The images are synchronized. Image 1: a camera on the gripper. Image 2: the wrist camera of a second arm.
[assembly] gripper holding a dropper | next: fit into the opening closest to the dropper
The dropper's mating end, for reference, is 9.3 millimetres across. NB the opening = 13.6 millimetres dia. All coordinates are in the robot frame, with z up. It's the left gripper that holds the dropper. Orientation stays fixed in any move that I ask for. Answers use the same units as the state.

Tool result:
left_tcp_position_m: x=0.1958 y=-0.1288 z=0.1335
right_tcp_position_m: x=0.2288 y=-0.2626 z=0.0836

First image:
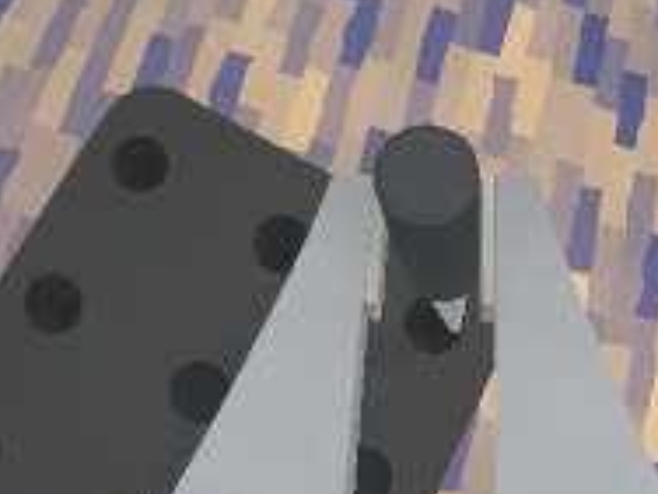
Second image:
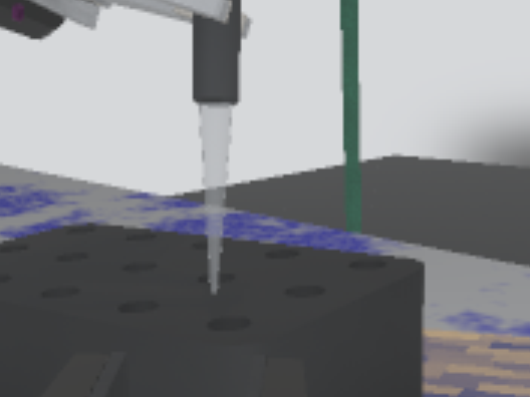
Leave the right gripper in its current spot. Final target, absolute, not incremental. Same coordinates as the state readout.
x=0.2288 y=-0.2626 z=0.0836
